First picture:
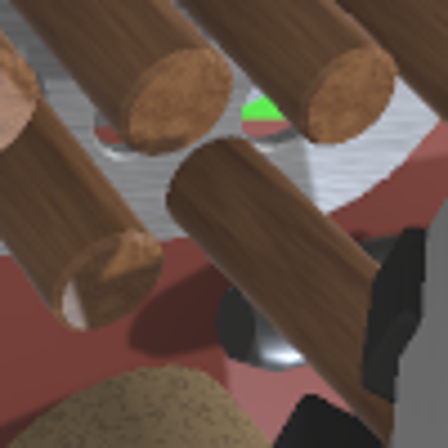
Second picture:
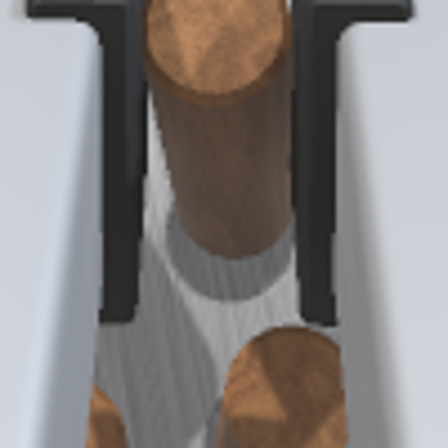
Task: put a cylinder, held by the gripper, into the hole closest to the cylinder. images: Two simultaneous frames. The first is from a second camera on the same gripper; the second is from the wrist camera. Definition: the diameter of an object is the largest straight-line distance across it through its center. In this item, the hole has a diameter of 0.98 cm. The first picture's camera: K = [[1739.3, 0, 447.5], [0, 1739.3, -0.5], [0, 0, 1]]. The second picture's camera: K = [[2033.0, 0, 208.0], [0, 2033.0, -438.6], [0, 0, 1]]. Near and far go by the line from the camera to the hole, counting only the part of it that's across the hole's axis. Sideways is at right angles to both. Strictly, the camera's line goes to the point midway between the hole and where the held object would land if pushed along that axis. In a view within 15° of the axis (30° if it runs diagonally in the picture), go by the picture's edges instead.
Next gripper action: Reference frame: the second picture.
Swing the cylinder's tail end 3.8 deg right, pivoting on its tip. Then guide it straight in.
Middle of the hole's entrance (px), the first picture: (148, 109)
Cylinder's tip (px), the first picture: (209, 178)
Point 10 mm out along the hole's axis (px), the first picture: (207, 178)
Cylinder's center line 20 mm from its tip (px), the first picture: (352, 321)
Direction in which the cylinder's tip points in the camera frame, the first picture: [-0.62, -0.47, 0.63]
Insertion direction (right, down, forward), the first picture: [-0.59, -0.53, 0.61]
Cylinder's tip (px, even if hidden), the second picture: (235, 198)
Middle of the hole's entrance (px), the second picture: (231, 235)
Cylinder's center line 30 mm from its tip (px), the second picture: (220, 74)
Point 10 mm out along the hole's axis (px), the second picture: (236, 202)
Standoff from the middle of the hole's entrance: 10.0 mm
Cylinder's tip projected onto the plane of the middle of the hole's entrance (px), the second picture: (230, 231)
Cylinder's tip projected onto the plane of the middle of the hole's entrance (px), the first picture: (151, 109)
